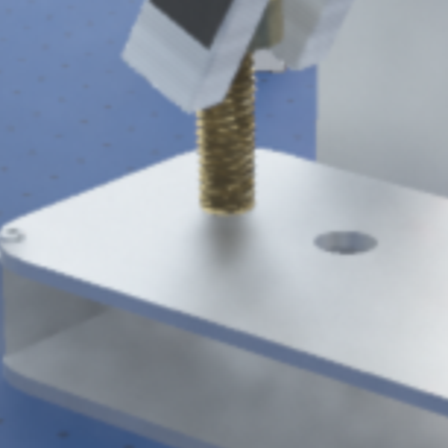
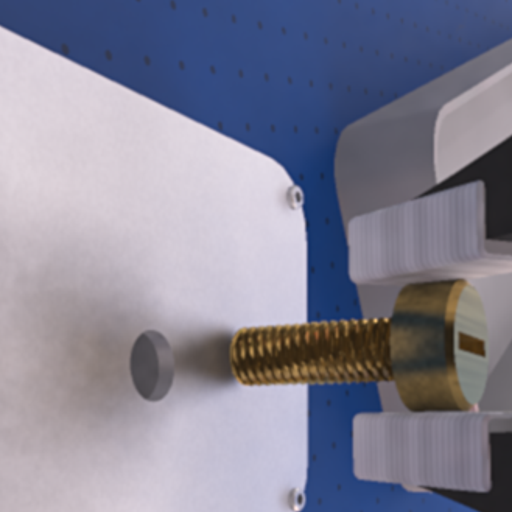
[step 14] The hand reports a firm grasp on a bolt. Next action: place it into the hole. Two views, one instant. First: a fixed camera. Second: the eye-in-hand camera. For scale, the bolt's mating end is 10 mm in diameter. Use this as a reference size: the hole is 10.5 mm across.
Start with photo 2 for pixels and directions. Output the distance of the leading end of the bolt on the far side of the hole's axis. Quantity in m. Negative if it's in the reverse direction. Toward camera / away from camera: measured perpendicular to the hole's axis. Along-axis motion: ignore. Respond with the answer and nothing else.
0.0227
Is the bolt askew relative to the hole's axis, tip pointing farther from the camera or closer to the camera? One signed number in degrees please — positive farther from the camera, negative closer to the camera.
-1
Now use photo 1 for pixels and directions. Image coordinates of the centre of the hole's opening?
(345, 242)
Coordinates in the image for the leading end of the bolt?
(227, 206)
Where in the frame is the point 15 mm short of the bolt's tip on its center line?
(225, 120)
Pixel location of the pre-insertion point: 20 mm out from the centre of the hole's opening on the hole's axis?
(349, 125)
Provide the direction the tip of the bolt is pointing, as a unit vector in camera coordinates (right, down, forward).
[-0.02, 0.92, 0.38]
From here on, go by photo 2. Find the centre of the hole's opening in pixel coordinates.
(153, 365)
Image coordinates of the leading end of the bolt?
(243, 356)
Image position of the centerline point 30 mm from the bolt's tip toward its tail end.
(419, 347)
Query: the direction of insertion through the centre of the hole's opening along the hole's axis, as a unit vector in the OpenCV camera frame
[-0.82, 0.02, 0.57]
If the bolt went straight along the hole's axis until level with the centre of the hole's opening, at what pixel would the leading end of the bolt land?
(236, 357)
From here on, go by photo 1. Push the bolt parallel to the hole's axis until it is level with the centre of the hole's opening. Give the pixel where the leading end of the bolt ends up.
(227, 214)
